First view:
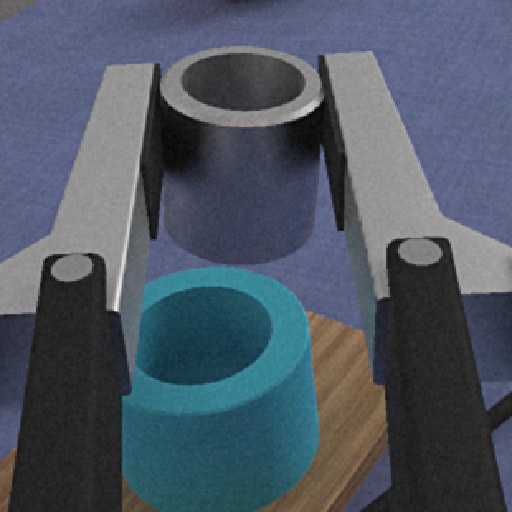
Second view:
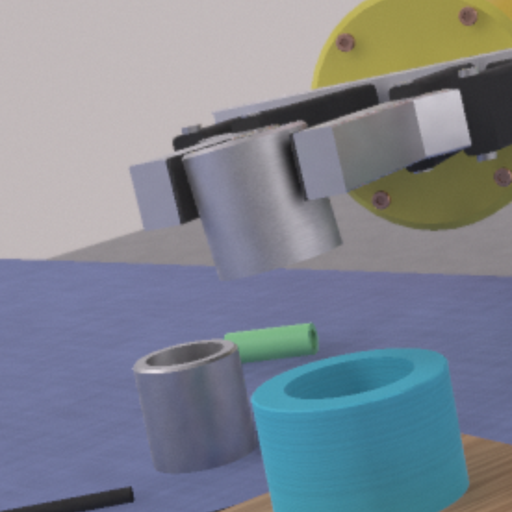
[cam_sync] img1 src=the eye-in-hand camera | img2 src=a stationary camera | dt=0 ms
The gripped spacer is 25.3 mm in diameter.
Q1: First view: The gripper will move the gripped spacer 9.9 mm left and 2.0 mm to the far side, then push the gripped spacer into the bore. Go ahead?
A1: No. Tilt the gripped spacer's upper end 7.6° left and 3.5° to the far side, pivoting on its leading end. Then make that move, and slide it straight in.
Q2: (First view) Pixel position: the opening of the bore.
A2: (199, 332)
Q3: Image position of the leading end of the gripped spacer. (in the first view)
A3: (239, 216)
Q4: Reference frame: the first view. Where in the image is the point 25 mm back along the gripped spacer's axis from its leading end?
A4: (242, 84)
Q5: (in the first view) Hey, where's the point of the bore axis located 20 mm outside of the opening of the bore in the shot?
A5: (183, 242)
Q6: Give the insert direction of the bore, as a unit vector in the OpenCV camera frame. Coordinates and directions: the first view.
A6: [0.13, 0.87, 0.47]
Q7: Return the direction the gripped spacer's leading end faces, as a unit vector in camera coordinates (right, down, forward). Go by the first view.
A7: [-0.01, 0.86, 0.52]
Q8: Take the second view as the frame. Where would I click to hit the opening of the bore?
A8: (349, 377)
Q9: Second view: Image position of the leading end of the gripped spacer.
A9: (281, 261)
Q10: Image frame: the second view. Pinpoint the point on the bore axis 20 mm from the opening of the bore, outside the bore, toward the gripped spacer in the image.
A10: (331, 280)
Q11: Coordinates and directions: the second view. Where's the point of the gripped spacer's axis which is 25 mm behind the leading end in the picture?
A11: (244, 141)
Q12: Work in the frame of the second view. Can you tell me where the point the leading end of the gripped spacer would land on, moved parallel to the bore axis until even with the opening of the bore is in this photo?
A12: (304, 380)
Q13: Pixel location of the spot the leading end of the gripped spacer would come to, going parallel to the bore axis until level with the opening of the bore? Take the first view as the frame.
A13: (255, 330)
